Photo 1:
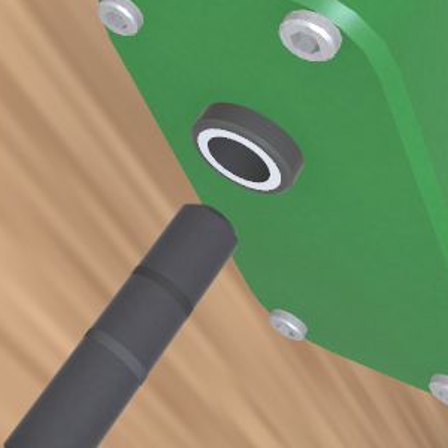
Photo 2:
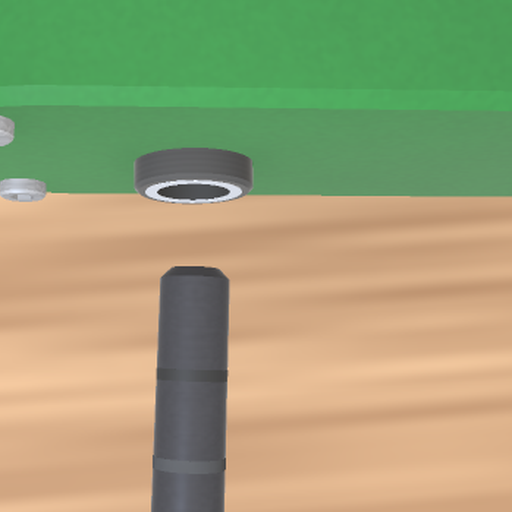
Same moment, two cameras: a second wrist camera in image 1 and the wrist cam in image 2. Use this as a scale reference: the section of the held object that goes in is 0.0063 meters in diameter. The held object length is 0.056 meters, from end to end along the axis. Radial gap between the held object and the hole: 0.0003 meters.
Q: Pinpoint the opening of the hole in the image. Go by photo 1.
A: (238, 159)
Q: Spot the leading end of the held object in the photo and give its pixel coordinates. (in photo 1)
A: (214, 219)
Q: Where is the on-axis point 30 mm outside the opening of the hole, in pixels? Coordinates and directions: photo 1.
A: (76, 408)
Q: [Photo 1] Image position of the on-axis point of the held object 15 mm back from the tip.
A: (126, 339)
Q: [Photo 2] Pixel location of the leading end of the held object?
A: (195, 268)
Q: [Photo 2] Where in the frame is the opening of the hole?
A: (193, 192)
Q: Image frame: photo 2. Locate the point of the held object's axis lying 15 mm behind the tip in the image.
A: (189, 438)
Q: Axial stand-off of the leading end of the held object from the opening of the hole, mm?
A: 7.6 mm
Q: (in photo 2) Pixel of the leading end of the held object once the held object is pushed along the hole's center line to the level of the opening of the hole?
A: (194, 188)
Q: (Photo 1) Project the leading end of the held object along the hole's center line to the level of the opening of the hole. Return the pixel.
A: (250, 162)
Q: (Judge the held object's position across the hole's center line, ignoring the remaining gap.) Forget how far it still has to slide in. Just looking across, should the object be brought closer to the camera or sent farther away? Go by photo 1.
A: farther away
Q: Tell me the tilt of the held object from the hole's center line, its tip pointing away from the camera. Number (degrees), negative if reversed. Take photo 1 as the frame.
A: 0
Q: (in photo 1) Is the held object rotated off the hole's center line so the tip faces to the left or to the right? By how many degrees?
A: 3 deg right
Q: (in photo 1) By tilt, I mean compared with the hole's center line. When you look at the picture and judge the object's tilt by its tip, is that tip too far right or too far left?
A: The tip is too far right.
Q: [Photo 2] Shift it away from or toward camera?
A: Away
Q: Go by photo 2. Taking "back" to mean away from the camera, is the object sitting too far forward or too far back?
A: too far forward
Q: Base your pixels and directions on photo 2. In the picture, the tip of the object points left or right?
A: right
